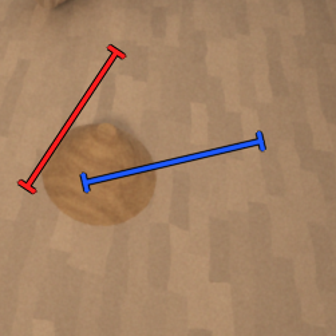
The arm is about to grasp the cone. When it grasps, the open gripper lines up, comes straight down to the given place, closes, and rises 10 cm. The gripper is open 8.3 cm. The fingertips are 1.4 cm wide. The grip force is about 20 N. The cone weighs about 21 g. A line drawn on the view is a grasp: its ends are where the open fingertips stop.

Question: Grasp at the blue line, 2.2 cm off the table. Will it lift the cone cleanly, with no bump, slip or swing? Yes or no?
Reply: No
